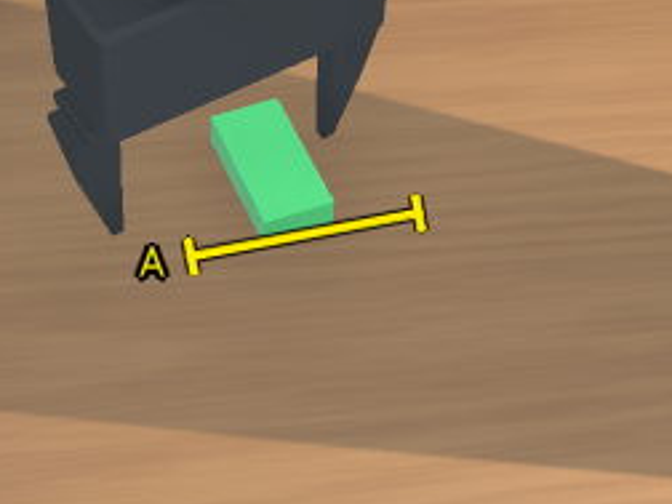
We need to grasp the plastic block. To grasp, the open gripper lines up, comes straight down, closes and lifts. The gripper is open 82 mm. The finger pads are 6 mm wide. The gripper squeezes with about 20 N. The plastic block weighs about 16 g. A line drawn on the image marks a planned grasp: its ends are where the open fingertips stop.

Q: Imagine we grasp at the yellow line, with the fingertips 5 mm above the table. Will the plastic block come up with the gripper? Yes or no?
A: No
